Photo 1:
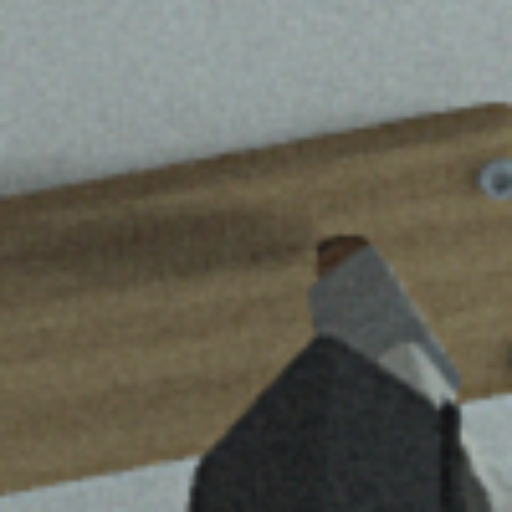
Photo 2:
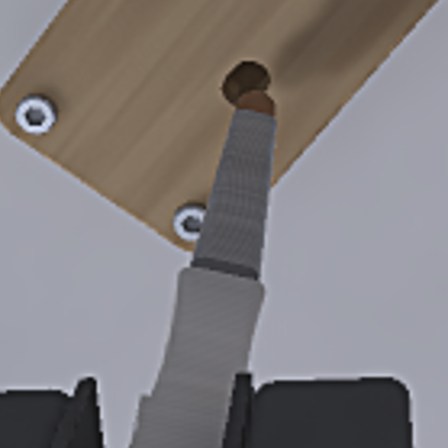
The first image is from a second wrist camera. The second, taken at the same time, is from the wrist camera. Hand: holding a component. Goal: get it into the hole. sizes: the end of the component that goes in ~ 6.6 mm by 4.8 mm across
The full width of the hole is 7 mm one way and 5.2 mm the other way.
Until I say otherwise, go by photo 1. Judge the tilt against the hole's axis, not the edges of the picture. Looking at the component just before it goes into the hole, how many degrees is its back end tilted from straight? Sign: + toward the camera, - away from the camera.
+6°

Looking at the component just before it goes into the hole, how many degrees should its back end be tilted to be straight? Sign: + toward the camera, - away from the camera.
-6°

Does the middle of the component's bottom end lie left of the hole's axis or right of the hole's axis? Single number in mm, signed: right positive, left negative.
-0.2

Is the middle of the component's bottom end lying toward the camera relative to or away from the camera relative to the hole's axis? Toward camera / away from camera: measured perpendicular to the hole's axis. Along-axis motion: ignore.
Toward

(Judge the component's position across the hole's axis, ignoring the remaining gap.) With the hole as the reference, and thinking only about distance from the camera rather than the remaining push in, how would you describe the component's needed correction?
Further from the camera

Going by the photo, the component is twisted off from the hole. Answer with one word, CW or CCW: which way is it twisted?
CCW

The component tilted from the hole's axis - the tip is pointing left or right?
Left

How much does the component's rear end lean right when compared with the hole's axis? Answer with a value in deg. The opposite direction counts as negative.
+7
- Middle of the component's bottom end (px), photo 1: x=340, y=260
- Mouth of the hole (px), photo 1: x=342, y=255
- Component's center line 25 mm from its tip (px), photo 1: x=379, y=354
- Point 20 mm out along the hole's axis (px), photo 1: x=349, y=345
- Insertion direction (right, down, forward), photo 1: [-0.08, -0.30, 0.95]
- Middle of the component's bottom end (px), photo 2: x=255, y=111
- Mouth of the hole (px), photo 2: x=245, y=84
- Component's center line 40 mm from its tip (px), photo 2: x=207, y=348
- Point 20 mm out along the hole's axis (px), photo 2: x=226, y=155
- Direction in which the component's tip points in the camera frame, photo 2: [0.04, -0.51, 0.86]
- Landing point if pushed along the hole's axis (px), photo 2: x=259, y=94
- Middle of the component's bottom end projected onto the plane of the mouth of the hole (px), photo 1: x=339, y=239
